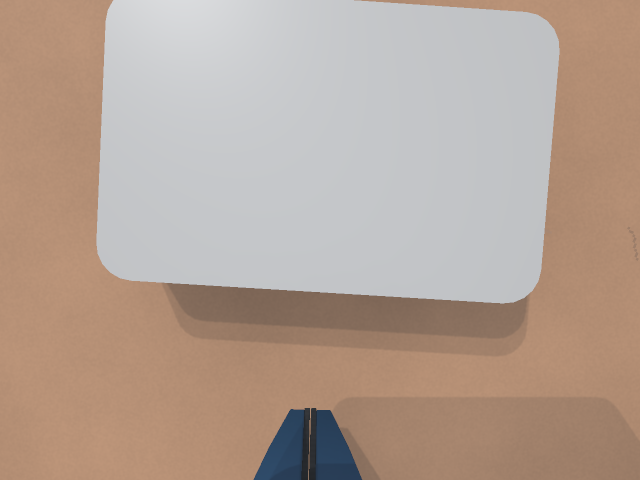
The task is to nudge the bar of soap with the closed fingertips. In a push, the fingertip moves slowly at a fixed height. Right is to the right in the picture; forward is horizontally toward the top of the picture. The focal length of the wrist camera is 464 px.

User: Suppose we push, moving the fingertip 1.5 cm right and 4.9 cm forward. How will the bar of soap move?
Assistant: It slides, and turns counterclockwise by about 20° (seen from above).
